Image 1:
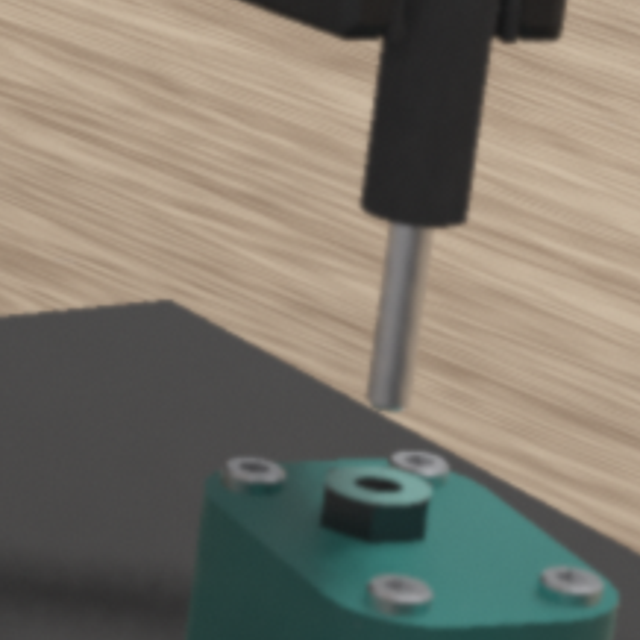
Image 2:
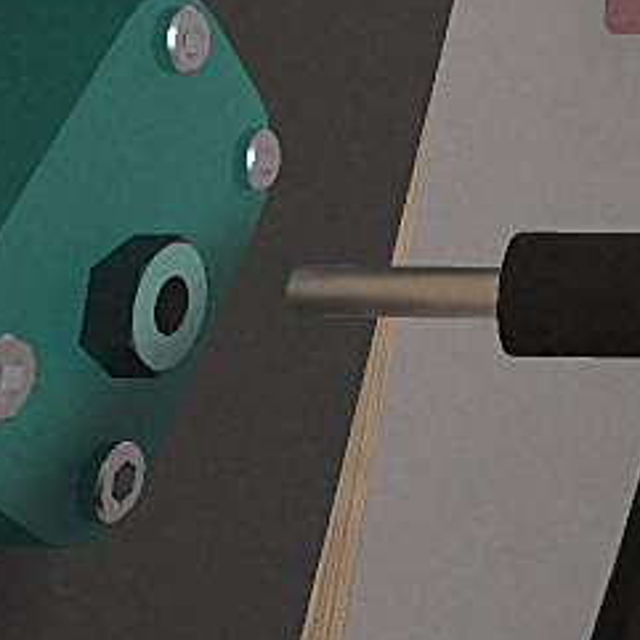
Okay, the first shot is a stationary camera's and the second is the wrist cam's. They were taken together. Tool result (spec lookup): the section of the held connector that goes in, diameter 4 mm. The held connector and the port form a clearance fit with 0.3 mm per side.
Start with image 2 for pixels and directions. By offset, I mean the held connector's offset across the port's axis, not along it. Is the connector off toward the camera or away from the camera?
away from the camera

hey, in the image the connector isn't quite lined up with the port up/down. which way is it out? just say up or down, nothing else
up

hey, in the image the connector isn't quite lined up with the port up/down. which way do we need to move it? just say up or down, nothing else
down

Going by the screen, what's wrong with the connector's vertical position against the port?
It's high
